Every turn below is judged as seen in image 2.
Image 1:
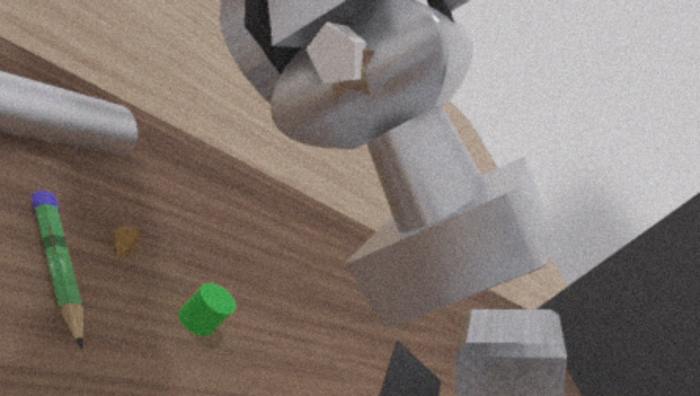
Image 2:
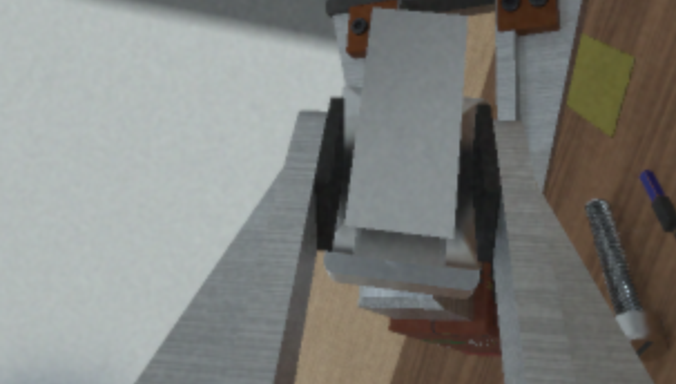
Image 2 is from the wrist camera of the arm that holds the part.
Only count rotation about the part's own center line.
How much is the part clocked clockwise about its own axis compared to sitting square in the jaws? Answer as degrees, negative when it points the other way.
+3
